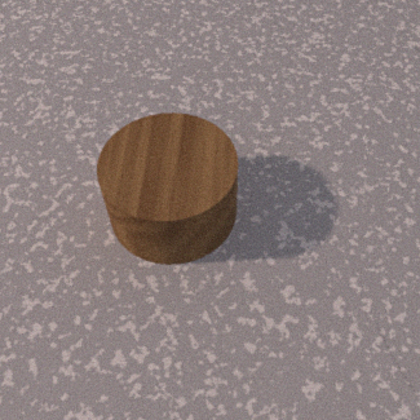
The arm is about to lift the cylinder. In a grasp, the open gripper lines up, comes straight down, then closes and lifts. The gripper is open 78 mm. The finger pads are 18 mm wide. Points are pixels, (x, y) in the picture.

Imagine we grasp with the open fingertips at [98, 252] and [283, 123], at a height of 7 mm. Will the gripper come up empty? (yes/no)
no
